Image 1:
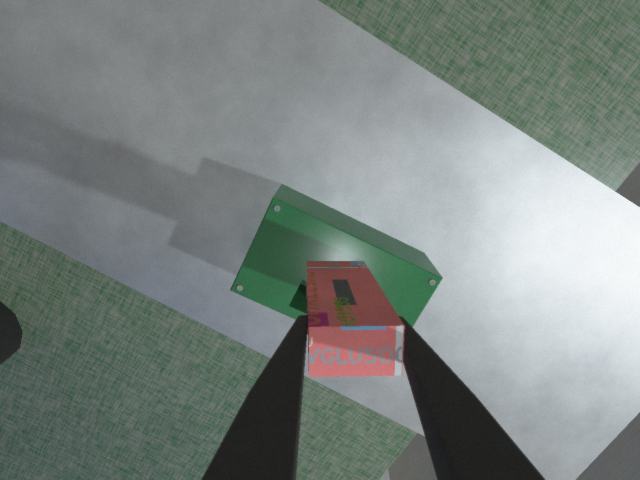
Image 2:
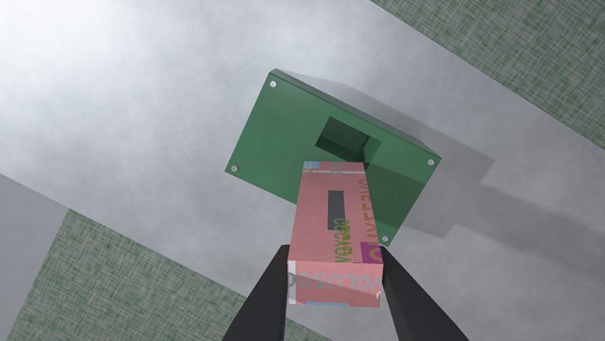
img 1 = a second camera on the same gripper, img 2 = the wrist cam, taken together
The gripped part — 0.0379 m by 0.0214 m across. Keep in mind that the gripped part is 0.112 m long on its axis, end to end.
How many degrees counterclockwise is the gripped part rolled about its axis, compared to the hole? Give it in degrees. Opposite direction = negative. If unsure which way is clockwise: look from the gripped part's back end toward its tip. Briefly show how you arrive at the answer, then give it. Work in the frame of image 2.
Across its tip, its midline runs from [304, 176] to [362, 177]
Matched to the hole, that would run from [307, 164] to [358, 189]
So it's rolled about 26° counterclockwise
Final answer: 26
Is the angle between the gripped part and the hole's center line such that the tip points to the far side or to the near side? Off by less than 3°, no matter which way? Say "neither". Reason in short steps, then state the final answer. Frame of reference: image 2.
If it were straight, the gripped part would be seen about 18° from end-on
It's seen about 23° from end-on
Its back end leans 23 - 18 = 5° to the far side, so its tip points to the near side
Final answer: Near side
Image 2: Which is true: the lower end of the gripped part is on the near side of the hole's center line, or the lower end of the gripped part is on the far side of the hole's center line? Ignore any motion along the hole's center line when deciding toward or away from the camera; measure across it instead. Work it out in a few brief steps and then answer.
Image 2: tip at [333, 177], hole at [348, 143]
Image 1: tip at [335, 276], hole at [320, 304]
Let g be the gap along the axis, d the offset away from image 2's camera, and s the offset to the right in image 2
s ≈ -15.7 mm
In image 2 it looks 16.0 mm out along the axis: 0.24 g + 0.96 d + 0.12 s = 16.0
In image 1 it looks -18.2 mm out along the axis: 0.42 g - 0.86 d + 0.29 s = -18.2
Solving: g = 3.7 mm, d = 17.7 mm
Final answer: Far side
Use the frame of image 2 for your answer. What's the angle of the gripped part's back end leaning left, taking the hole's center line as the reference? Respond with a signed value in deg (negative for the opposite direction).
5
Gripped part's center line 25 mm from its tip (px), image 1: [338, 287]
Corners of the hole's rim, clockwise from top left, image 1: [302, 279], [352, 302], [338, 328], [288, 305]
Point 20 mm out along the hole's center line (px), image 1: [320, 317]
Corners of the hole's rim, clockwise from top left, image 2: [329, 115], [382, 141], [366, 170], [314, 145]
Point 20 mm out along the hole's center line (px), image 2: [351, 151]
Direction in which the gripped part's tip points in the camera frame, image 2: [0.06, -0.38, 0.92]
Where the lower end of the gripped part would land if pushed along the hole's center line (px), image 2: [332, 175]
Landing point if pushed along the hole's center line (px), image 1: [335, 274]
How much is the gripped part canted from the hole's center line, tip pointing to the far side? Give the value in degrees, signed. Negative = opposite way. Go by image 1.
6
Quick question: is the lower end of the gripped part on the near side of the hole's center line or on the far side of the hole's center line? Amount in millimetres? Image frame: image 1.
21.4 mm to the near side
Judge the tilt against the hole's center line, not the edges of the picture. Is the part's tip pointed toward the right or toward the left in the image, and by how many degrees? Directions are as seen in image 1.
Toward the left, 3°
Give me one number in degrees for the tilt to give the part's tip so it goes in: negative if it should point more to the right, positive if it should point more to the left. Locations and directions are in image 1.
-3°
